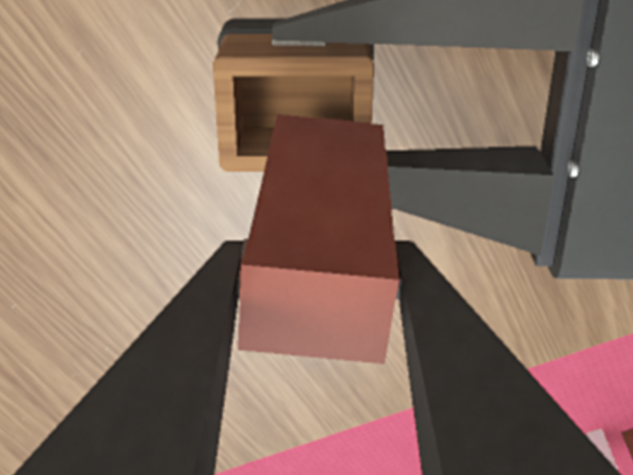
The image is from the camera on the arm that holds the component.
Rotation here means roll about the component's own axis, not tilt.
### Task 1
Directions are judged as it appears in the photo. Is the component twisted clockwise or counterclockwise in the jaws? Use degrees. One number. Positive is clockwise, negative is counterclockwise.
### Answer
+5

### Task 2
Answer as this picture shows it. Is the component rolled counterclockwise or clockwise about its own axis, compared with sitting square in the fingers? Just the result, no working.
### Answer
Clockwise

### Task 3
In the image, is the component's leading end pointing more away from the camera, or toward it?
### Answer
Away
